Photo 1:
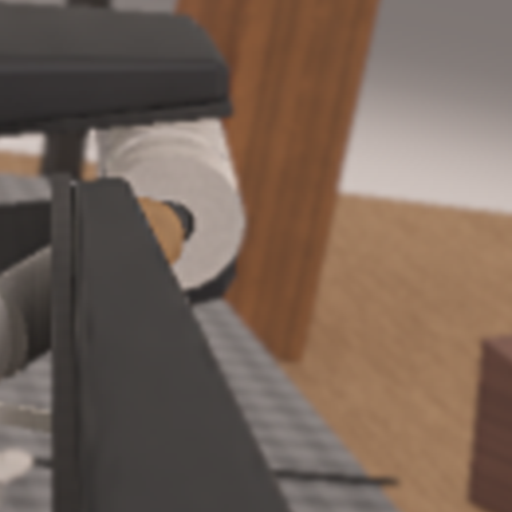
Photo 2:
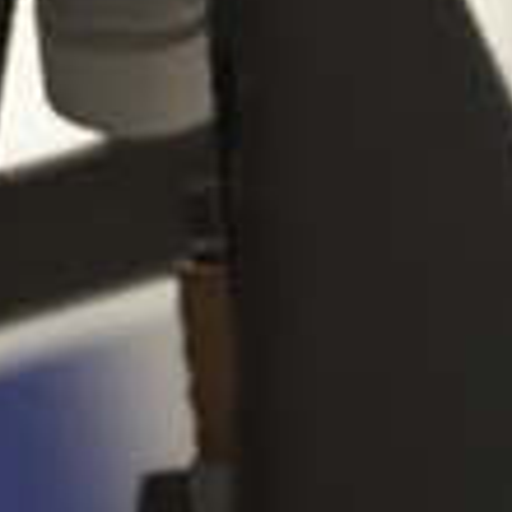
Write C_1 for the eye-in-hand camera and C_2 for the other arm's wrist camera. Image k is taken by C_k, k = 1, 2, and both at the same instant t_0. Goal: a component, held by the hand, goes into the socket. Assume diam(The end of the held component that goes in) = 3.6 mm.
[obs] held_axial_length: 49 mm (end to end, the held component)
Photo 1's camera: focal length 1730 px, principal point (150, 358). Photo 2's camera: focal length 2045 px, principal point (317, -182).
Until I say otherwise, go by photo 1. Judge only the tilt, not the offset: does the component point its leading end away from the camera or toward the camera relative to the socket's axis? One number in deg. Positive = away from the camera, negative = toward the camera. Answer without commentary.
8
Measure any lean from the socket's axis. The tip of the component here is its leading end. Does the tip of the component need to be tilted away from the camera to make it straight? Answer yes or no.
no
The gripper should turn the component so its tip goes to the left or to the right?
So the tip goes to the left.
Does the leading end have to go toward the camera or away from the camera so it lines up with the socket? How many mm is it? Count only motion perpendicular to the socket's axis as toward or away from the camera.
away, 3.6 mm
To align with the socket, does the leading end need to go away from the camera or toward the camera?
away
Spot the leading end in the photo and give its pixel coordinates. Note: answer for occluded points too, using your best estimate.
(174, 218)
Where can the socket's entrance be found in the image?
(172, 224)
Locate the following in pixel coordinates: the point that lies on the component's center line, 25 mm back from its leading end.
(19, 317)
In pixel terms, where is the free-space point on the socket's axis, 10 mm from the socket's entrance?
(179, 268)
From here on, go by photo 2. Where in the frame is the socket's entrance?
(142, 79)
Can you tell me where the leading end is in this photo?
(210, 184)
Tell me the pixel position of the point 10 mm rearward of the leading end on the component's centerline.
(230, 343)
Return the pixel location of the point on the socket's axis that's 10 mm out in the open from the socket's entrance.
(156, 212)
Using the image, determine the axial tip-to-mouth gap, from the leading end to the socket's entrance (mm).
8.0 mm
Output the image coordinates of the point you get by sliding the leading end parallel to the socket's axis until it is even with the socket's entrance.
(201, 77)
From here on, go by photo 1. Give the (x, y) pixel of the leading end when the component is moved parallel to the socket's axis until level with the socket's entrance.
(169, 185)
